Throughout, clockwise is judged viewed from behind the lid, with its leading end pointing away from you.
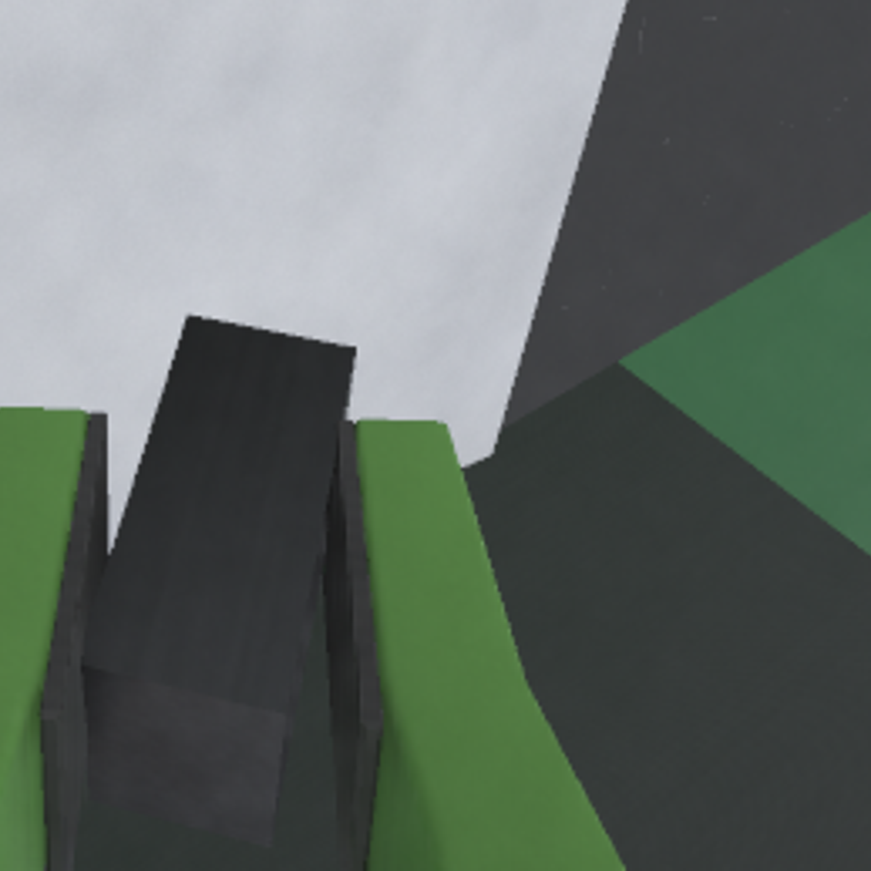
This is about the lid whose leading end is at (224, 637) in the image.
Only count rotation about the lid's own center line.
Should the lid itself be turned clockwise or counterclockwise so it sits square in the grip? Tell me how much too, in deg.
12 degrees counterclockwise
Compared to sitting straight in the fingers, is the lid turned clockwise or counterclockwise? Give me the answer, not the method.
Clockwise
